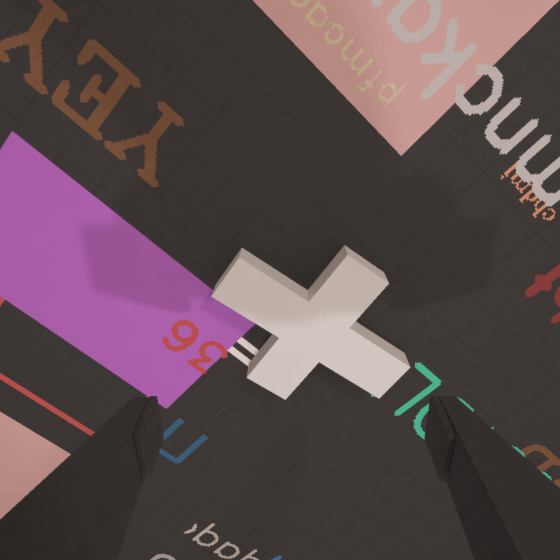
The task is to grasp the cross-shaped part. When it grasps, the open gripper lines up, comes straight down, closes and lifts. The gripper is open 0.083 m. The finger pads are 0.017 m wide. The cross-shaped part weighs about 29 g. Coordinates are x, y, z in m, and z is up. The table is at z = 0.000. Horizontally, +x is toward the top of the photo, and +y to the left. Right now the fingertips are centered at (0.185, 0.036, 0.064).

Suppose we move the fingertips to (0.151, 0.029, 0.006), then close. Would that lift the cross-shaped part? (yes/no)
no

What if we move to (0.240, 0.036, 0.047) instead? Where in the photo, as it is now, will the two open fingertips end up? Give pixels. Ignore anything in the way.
(155, 233) and (435, 229)

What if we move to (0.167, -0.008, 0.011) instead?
(298, 368) and (490, 367)

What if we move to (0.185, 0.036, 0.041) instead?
(177, 372) and (408, 371)

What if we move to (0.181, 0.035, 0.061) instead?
(167, 422) and (424, 421)
